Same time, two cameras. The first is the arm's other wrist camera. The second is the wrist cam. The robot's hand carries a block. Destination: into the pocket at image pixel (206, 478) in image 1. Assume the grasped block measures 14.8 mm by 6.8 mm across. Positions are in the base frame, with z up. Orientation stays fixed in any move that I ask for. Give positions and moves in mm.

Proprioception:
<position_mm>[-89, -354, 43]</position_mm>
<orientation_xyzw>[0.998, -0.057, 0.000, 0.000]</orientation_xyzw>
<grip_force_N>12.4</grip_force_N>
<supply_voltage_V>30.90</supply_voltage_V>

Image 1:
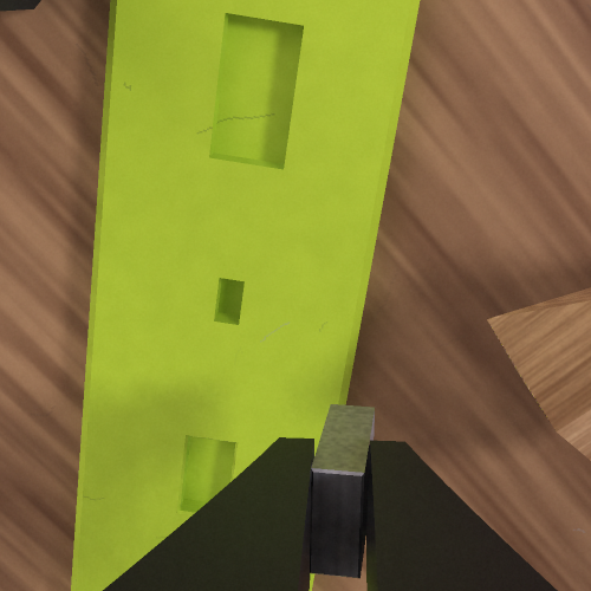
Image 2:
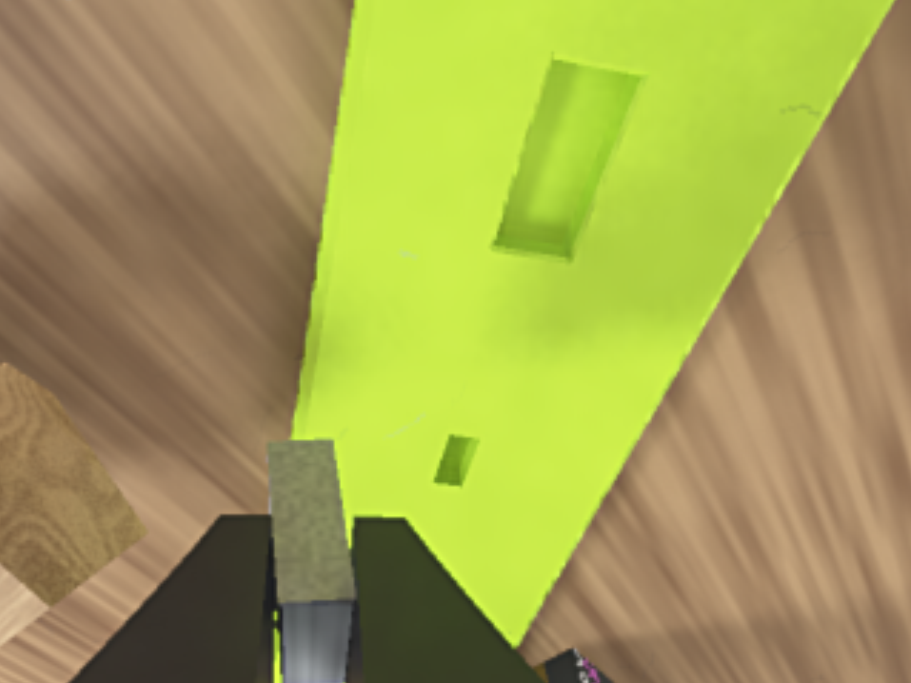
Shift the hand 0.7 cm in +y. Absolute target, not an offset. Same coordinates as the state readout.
[-89, -347, 43]
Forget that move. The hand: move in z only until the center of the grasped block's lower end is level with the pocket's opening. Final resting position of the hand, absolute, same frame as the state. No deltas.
[-89, -354, 18]
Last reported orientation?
[0.998, -0.057, 0.000, 0.000]
